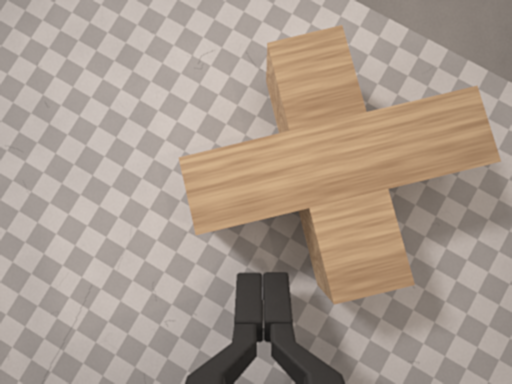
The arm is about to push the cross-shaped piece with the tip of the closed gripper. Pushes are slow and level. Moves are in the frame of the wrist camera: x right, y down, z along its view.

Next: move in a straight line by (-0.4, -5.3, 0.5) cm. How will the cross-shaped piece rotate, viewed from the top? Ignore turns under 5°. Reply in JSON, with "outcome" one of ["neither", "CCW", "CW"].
{"outcome": "CW"}
